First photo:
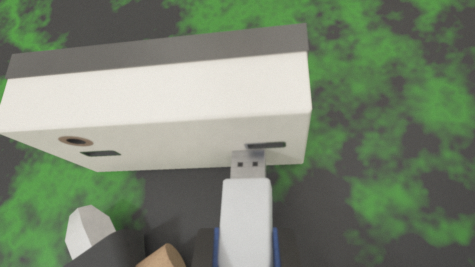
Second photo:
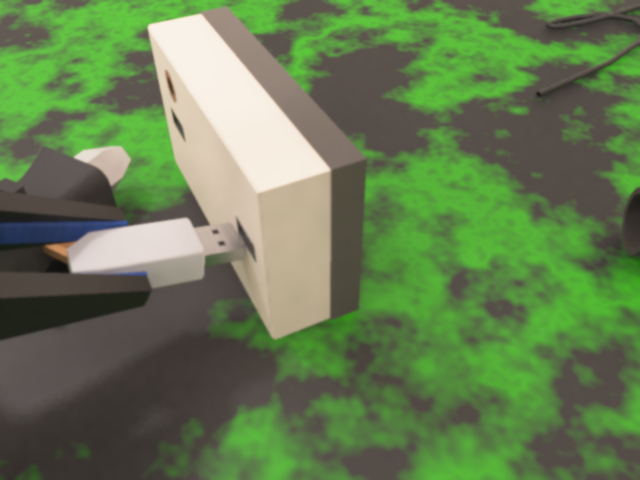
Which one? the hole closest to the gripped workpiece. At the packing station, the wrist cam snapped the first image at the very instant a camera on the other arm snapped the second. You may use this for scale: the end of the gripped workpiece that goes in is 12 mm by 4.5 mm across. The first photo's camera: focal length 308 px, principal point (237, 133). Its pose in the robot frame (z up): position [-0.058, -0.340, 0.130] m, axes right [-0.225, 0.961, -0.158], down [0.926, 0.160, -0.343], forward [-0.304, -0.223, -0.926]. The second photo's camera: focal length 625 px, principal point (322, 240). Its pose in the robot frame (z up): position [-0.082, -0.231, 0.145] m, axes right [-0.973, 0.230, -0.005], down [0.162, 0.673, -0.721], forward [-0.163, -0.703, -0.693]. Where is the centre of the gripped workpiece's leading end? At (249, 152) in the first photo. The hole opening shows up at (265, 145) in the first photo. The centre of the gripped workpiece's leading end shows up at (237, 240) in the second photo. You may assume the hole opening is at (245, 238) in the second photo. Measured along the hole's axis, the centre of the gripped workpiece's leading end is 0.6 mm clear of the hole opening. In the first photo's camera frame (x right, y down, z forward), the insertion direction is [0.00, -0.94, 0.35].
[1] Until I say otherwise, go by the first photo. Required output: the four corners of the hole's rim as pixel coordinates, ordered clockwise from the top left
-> (246, 144), (282, 142), (283, 146), (248, 148)
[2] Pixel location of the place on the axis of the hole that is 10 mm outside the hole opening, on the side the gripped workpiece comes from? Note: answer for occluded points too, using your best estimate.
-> (266, 173)
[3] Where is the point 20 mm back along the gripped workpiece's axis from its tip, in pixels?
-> (247, 206)
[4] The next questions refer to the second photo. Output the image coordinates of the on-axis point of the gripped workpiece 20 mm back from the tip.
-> (166, 252)
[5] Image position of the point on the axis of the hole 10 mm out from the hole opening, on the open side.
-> (210, 250)
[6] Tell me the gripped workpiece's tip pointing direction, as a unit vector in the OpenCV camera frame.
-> [0.89, -0.16, 0.43]
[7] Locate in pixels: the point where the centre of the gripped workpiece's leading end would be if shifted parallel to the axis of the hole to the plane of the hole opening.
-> (239, 239)
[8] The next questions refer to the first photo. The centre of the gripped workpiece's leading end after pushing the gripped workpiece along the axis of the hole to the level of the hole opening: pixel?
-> (249, 151)
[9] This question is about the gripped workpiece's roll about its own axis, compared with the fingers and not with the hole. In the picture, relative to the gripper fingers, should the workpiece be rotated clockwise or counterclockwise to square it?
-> It should be rotated clockwise.
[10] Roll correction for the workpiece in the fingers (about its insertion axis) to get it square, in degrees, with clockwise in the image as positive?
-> 10°
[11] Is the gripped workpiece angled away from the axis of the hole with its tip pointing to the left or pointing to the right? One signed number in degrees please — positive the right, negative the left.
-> +2
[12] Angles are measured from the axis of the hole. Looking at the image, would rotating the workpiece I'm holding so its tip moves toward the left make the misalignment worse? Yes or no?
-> No
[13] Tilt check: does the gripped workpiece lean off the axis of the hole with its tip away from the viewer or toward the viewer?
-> away
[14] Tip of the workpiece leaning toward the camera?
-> No
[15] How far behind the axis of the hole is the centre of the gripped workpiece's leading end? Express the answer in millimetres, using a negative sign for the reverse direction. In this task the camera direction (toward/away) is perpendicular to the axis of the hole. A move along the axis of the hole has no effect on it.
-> +6.4
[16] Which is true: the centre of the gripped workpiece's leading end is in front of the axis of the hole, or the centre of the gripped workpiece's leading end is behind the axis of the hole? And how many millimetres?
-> behind, 6.4 mm
